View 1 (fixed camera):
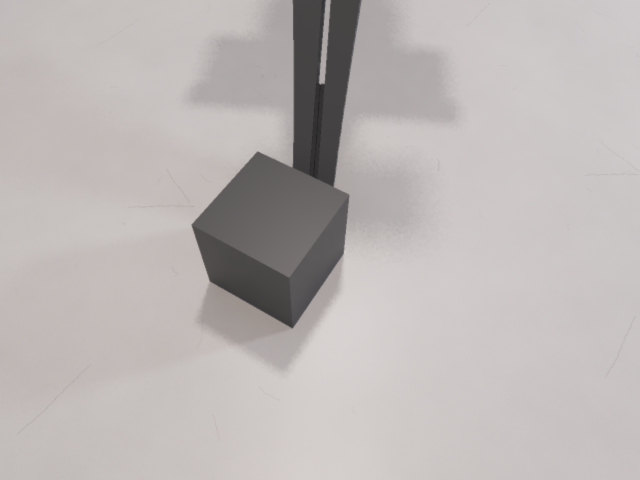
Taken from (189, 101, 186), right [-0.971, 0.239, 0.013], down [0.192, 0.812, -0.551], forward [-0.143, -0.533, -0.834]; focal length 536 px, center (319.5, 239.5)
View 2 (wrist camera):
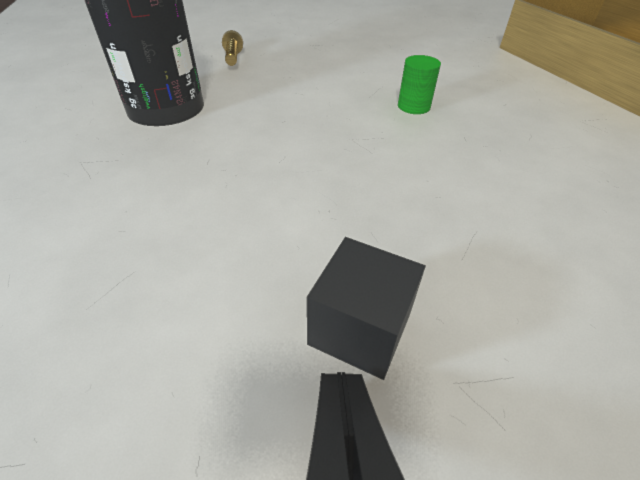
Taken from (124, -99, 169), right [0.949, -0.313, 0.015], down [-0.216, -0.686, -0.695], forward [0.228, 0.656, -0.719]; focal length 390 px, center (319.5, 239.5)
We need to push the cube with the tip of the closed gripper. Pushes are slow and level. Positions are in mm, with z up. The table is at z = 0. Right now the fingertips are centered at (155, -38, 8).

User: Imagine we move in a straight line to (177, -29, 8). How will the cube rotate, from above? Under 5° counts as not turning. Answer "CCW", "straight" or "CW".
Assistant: CCW
